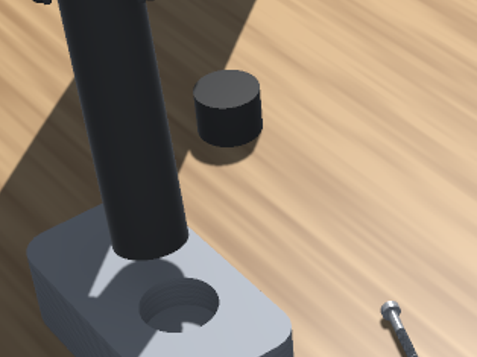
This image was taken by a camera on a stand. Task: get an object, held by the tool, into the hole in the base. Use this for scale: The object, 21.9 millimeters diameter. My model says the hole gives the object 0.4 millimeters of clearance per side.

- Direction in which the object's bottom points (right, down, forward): [0.14, 0.81, 0.57]

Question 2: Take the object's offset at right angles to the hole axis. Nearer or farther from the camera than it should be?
farther

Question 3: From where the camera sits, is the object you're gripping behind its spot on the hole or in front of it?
Behind
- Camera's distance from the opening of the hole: 39.5 cm

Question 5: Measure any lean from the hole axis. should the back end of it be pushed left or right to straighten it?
right

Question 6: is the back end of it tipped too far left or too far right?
left
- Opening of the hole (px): [178, 304]
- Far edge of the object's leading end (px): [148, 221]
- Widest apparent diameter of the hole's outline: 81 px
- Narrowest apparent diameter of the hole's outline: 54 px
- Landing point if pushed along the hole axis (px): [155, 268]

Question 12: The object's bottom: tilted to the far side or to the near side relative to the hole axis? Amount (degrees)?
11° to the near side

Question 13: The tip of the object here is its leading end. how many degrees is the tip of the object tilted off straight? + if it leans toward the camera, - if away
+11°
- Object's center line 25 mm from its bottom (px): [134, 161]
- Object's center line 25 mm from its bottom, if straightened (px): [139, 169]
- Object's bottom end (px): [150, 240]
